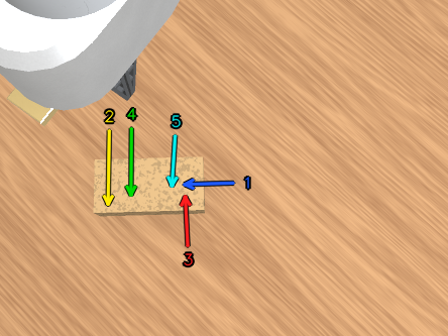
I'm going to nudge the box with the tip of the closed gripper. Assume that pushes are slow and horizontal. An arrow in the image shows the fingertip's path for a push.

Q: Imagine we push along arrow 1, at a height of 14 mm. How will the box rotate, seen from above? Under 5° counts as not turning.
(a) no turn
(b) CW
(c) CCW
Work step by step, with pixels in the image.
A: The push goes from [233, 183] to [184, 184].
In the image, it goes mostly left.
The center of mass is at [150, 187].
The push's line passes through the center of mass.
Pushing left, through the center of mass, slides it with almost no turn.
Answer: a
